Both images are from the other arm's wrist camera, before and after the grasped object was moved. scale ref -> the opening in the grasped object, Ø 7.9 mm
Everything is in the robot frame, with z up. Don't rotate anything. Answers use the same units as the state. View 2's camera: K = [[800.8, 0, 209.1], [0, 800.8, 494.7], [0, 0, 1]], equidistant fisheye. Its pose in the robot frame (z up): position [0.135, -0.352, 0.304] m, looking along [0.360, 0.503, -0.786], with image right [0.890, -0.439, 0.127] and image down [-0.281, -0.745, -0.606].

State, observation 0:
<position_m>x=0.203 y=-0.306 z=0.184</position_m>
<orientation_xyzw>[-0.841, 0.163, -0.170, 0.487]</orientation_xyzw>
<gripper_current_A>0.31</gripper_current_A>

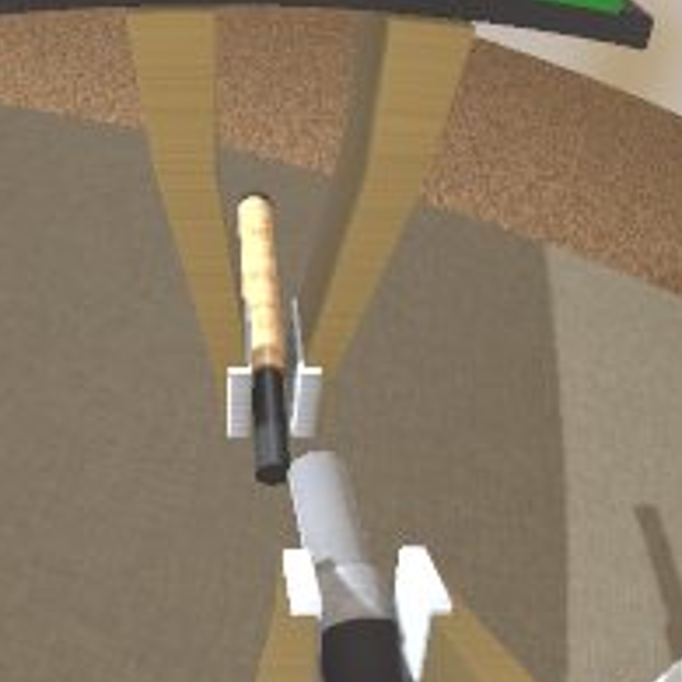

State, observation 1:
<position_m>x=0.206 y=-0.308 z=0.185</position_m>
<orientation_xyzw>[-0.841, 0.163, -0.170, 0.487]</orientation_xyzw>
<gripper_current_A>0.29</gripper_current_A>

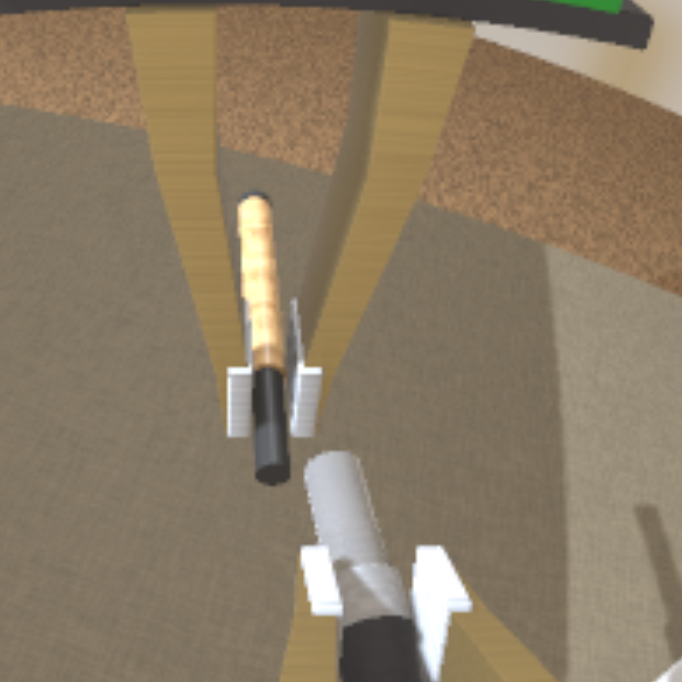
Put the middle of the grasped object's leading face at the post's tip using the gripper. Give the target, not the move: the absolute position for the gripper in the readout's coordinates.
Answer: x=0.197 y=-0.302 z=0.180
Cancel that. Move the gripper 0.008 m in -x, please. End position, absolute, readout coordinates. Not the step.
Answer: x=0.198 y=-0.308 z=0.185
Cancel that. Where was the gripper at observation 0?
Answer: x=0.203 y=-0.306 z=0.184
